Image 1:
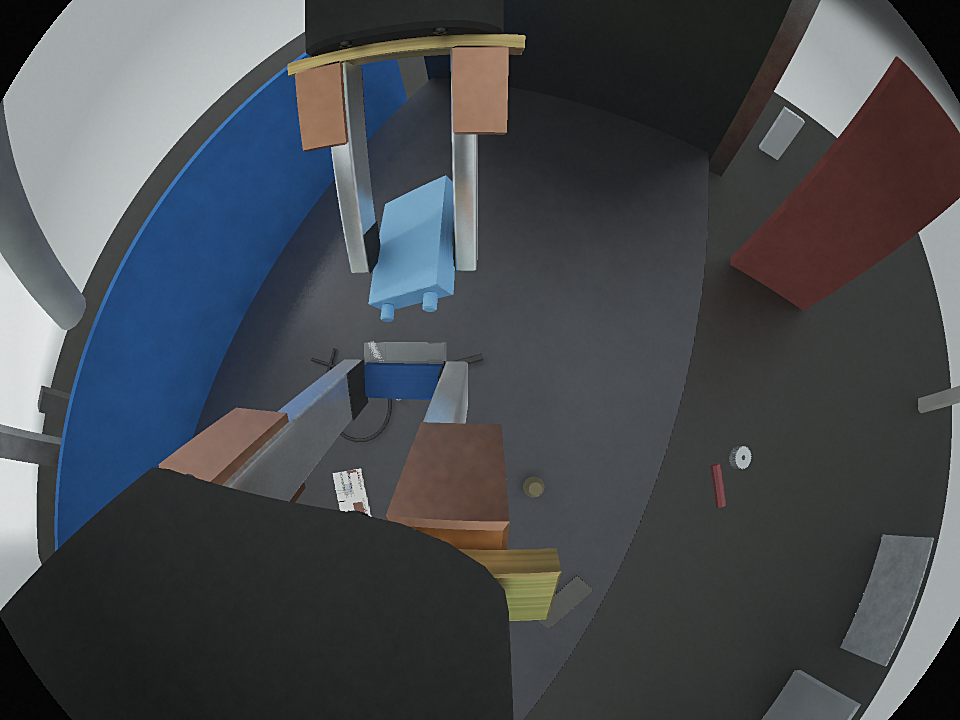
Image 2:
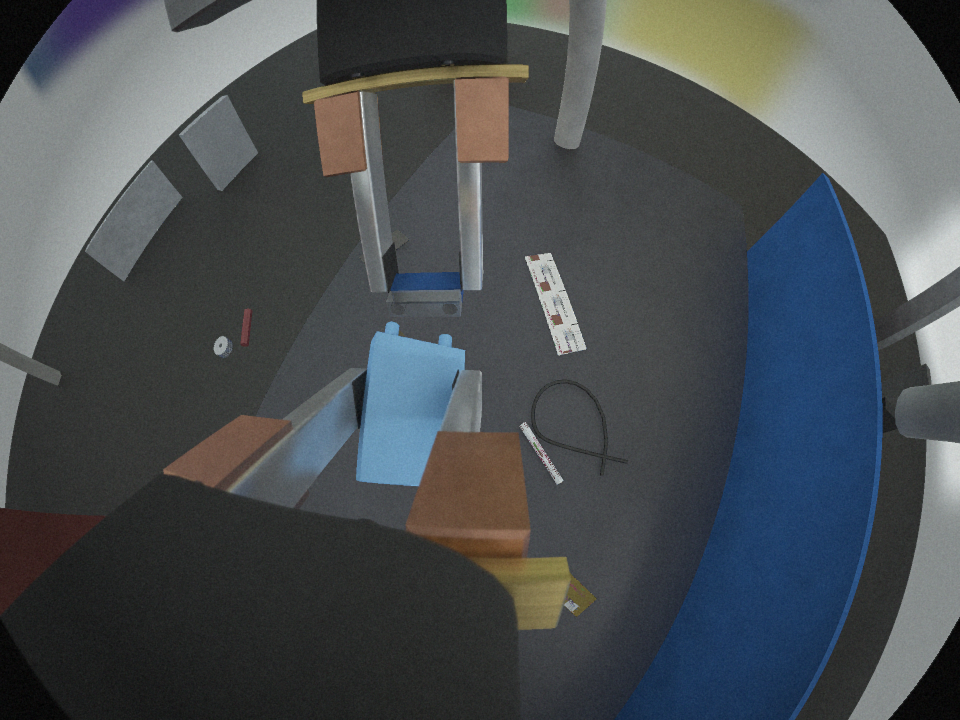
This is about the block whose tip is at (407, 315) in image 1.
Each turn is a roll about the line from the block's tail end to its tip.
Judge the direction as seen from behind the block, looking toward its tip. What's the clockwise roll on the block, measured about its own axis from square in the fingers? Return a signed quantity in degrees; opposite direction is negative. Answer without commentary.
30
